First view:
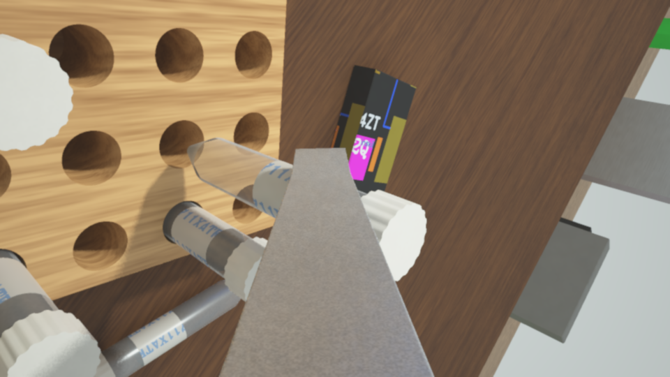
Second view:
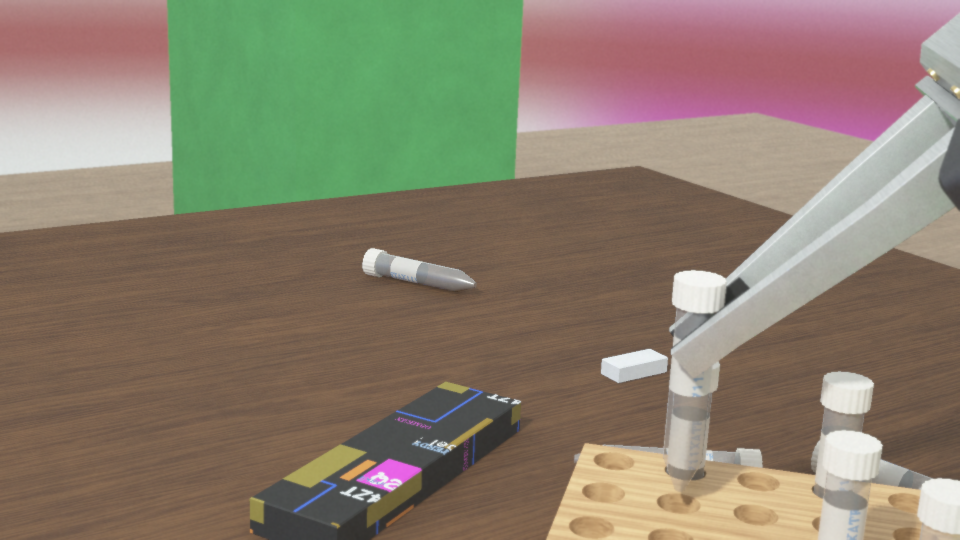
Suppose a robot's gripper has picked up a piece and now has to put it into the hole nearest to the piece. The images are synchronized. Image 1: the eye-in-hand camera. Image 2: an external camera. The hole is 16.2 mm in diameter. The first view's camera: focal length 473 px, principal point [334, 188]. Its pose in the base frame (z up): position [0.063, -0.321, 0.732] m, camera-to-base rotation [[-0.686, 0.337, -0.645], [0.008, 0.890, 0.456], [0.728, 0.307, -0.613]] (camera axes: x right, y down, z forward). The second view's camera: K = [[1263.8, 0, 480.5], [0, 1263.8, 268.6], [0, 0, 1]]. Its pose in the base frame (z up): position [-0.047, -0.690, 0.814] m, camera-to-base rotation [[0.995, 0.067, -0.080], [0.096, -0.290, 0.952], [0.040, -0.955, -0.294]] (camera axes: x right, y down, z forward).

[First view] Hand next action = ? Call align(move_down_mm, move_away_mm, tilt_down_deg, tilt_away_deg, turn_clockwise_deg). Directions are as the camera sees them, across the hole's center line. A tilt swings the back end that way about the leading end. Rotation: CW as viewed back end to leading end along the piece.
align(-0.4, -0.5, 1, 1, 0)
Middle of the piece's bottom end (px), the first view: [192, 150]
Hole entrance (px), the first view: [182, 144]
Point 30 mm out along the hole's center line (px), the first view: [238, 171]
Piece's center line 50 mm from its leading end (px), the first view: [299, 198]
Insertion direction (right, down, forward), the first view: [-0.73, -0.31, 0.61]
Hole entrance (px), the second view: [678, 503]
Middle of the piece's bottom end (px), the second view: [679, 489]
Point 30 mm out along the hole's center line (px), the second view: [685, 428]
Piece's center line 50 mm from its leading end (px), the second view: [691, 363]
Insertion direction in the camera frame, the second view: [-0.04, 0.95, 0.29]
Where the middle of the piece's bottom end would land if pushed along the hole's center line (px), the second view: [678, 502]
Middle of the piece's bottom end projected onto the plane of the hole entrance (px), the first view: [183, 146]
